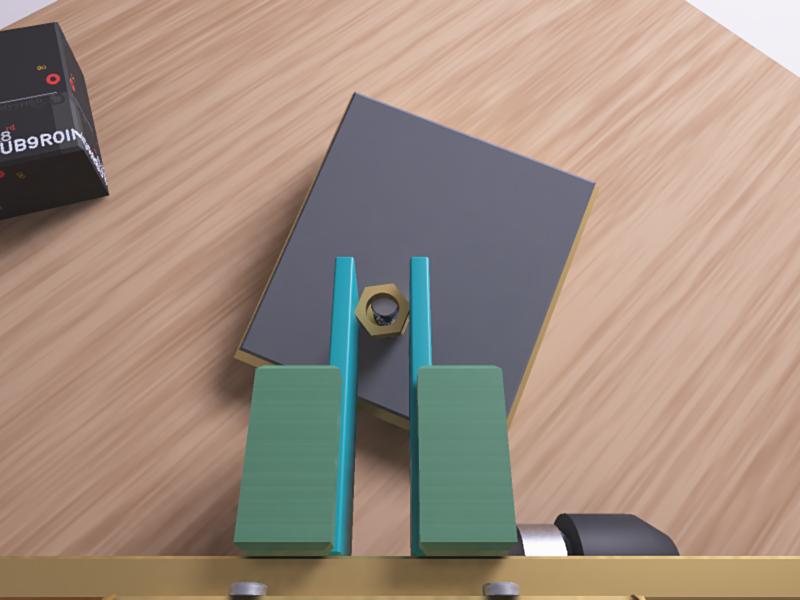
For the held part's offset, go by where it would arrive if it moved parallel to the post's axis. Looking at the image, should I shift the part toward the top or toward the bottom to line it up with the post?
Shift it toward the top of the image.
